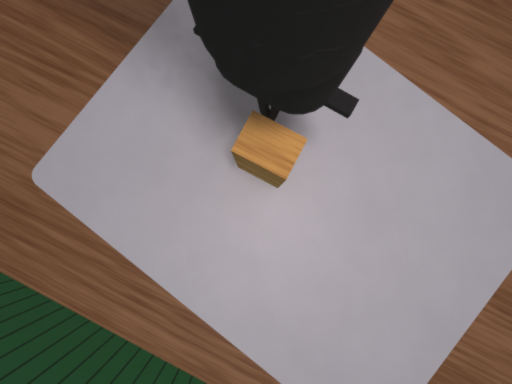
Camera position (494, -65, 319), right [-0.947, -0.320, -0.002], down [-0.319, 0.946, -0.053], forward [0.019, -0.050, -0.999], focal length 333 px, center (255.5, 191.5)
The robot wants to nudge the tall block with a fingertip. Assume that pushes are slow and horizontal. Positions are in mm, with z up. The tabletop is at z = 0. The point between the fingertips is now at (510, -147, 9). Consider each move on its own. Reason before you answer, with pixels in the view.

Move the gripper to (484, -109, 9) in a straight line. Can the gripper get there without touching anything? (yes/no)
Path of the gripper's tip: (268, 120) to (282, 167)
Height above the table: 9 mm to 9 mm
After 19 mm, a finger hits the tall block at (290, 130).
Answer: no

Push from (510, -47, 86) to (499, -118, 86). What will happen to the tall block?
Center of mass: (267, 155)
Path: (226, 226) to (274, 135)
The push is 86 mm up, and the edge of the base is 16 mm past the center of mass.
Tipping takes table friction over about 0.2, and most tables have more.
Answer: It starts to tip over.

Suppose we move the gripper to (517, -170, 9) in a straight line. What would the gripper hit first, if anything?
Path of the gripper's tip: (268, 120) to (268, 96)
Height above the table: 9 mm to 9 mm
Nothing is in the way.
Answer: Nothing

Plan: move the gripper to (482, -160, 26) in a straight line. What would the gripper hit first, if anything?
Path of the gripper's tip: (268, 120) to (303, 112)
Height above the table: 9 mm to 26 mm
Nothing is in the way.
Answer: Nothing
